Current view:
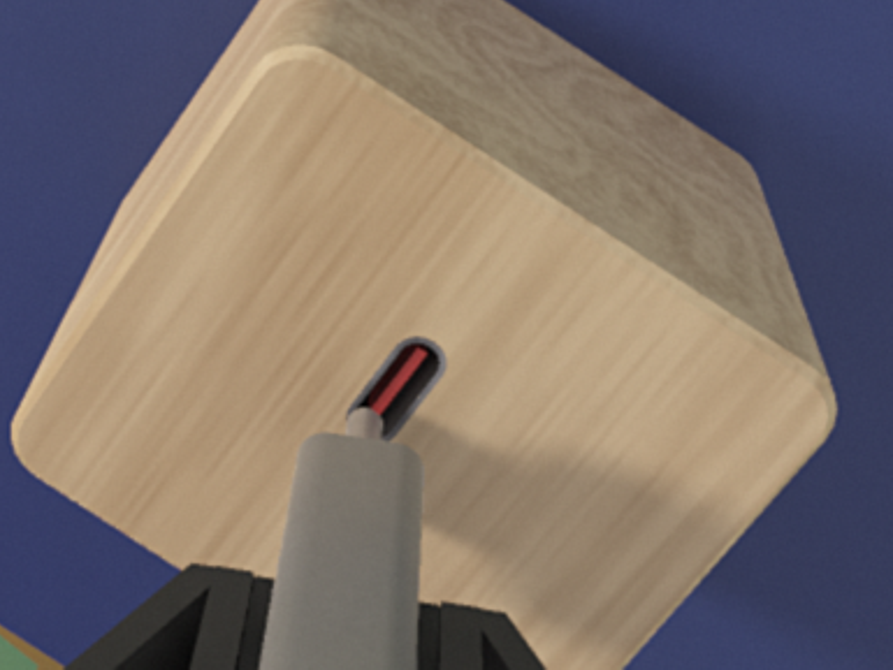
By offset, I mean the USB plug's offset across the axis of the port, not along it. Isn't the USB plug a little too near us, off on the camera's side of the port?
No
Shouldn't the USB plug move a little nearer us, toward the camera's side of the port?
Yes
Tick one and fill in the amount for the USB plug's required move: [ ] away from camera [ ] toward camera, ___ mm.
Toward camera, 4.6 mm
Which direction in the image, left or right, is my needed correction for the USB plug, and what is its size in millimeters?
Right, 1.9 mm
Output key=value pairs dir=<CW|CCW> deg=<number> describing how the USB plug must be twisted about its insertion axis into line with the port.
dir=CW deg=27
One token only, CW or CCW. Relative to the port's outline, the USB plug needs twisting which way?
CW
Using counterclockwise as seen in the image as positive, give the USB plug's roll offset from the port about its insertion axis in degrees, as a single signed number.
27
